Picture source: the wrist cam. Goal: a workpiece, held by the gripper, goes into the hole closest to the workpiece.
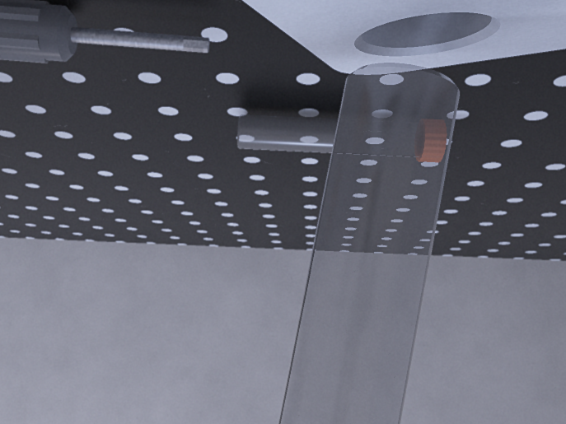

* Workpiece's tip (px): (402, 82)
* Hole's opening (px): (424, 36)
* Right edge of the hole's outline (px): (491, 28)
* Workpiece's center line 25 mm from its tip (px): (374, 231)
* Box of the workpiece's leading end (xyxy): [352, 62, 454, 100]
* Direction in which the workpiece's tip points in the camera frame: [0.20, -0.97, 0.09]
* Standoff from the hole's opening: 7.2 mm
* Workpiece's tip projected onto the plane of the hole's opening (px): (400, 39)
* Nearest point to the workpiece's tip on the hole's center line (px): (427, 80)
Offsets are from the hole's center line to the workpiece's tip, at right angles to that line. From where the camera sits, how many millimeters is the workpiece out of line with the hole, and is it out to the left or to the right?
3.8 mm, to the left
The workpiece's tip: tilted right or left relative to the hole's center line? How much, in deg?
12° right
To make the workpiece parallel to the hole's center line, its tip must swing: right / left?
Left
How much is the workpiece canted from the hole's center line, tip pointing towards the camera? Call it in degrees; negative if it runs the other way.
-9
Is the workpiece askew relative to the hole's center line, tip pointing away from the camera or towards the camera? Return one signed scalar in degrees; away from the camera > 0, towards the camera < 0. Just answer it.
9
